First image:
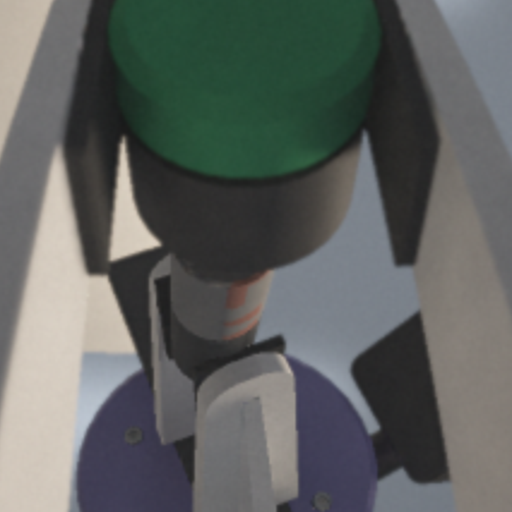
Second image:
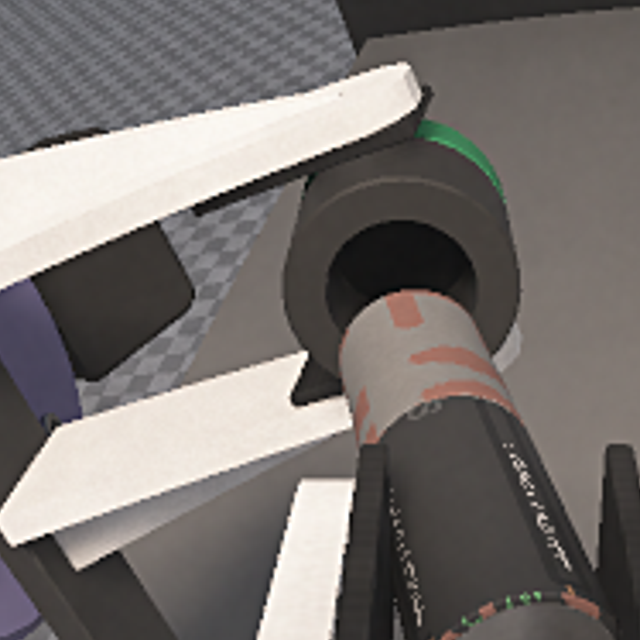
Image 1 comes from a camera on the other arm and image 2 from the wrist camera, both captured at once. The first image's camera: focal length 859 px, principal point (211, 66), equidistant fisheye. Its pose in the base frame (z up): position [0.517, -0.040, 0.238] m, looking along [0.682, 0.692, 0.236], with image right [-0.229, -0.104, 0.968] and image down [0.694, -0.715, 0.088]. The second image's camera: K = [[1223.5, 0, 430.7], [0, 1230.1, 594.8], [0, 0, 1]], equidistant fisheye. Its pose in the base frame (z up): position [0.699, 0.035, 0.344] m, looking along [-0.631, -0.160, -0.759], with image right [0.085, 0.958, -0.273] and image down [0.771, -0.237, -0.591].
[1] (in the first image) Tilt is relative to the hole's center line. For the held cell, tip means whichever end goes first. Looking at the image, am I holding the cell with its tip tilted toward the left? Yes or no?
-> No

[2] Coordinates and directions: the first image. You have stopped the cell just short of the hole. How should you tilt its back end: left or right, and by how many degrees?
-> Right, 3.3°

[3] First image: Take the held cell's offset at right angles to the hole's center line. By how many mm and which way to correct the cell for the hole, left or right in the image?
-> 1.9 mm right

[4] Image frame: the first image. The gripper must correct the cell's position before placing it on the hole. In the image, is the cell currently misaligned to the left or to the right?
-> To the left

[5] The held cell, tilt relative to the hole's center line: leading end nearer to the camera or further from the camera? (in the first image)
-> Nearer

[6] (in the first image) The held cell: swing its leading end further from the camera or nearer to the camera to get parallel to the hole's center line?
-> Further

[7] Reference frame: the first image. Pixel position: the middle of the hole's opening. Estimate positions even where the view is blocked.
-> (242, 179)

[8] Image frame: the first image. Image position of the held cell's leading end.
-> (226, 234)

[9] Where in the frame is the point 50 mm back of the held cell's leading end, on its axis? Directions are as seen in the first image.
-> (211, 348)

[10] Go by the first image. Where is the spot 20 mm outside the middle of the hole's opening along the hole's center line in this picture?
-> (240, 266)

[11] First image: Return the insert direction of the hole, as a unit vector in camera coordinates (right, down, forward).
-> [-0.02, -0.69, -0.72]

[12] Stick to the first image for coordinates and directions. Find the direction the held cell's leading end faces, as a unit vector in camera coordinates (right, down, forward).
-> [0.04, -0.58, -0.81]

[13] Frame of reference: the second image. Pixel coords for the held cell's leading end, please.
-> (410, 355)

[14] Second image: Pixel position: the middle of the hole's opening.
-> (401, 291)

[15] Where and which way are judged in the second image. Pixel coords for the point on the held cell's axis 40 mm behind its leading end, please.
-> (495, 594)

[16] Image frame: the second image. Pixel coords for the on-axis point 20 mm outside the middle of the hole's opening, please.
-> (400, 375)

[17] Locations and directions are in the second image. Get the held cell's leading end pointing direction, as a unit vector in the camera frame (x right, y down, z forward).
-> [-0.17, -0.59, 0.79]

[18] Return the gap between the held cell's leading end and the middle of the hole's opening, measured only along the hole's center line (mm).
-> 12.3 mm

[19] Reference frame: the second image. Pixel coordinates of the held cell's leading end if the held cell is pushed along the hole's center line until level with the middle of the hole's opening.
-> (410, 306)

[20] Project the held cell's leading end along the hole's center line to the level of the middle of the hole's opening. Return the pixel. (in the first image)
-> (225, 178)

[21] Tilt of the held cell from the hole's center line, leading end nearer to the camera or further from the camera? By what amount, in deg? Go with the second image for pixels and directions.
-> Further, 0.4°

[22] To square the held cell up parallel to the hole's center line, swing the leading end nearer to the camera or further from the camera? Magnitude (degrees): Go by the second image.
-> Nearer, 0.4°
